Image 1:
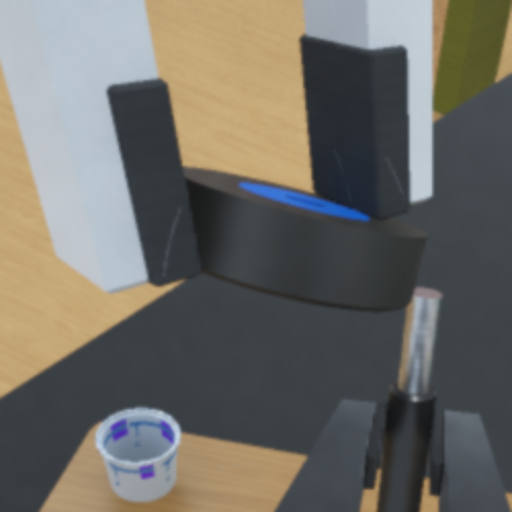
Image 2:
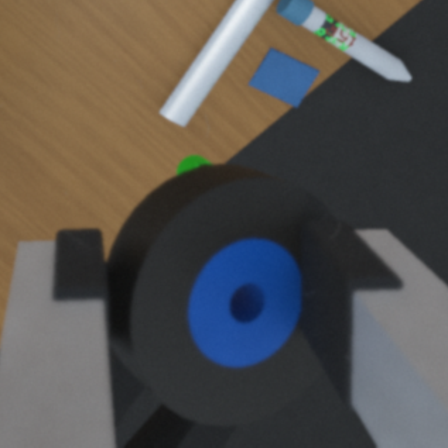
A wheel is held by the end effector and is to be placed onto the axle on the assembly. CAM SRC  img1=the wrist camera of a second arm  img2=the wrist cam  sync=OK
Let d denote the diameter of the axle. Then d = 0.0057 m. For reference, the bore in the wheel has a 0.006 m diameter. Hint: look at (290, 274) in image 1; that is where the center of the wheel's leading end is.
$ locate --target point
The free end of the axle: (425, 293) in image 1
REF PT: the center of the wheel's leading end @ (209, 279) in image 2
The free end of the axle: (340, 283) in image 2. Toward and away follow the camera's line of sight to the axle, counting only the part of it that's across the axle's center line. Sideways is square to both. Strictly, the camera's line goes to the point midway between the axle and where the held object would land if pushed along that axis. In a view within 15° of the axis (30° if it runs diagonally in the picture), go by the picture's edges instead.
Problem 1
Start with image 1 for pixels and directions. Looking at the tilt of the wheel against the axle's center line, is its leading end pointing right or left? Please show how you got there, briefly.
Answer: Leading end at (290, 274)
10 mm back along its center line: (304, 207)
If it were straight, that would be at (293, 207)
The difference has a component of 9.8 px right
At about 7.07 px/mm, that's 9.8 / 7.07 = 1.4 mm
Its tail end leans asin(1.4 / 10) = 8° that way, so its leading end points left
Answer: Left
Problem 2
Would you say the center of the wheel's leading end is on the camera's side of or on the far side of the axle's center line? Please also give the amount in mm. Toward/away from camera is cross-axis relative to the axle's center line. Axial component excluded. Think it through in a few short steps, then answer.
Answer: Image 1: leading end at (290, 274), axle at (425, 293)
Image 2: leading end at (209, 279), axle at (340, 283)
Let g be the gap along the axis, d the offset away from image 1's camera, and s the offset to the right in image 1
s ≈ -21.3 mm
In image 1 it looks 0.1 mm out along the axis: 0.95 g + 0.3 d + 0.02 s = 0.1
In image 2 it looks 11.7 mm across the axis (down is positive): -1.0 d = 11.7
Solving: g = 4.2 mm, d = -11.7 mm
Answer: Camera's side, 11.7 mm
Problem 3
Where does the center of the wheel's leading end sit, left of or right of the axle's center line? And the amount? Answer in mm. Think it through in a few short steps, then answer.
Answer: Leading end at (290, 274), axle at (425, 293)
Gap along the axis ≈ 4.3 mm
Pushed straight on, it lands at (289, 302)
Its miss has a component of 134.4 px left
Scale that way ≈ 6.3 px/mm
Offset = 134.4 / 6.3 = 21.3 mm
Answer: Left, 21.3 mm
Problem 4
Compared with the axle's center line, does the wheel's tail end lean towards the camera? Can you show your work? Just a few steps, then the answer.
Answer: If it were straight, the wheel would be seen about 73° from end-on
It's seen about 80° from end-on
Its tail end leans 80 - 73 = 7° away from the camera, so its leading end points towards the camera
Answer: No
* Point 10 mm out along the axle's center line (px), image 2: (370, 306)
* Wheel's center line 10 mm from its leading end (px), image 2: (243, 301)
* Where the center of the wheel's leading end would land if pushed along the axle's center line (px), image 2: (200, 270)
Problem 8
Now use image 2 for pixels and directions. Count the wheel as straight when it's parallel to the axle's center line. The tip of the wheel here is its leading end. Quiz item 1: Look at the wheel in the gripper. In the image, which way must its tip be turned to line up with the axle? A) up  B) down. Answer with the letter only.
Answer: A
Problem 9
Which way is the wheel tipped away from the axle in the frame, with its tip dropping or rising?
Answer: dropping
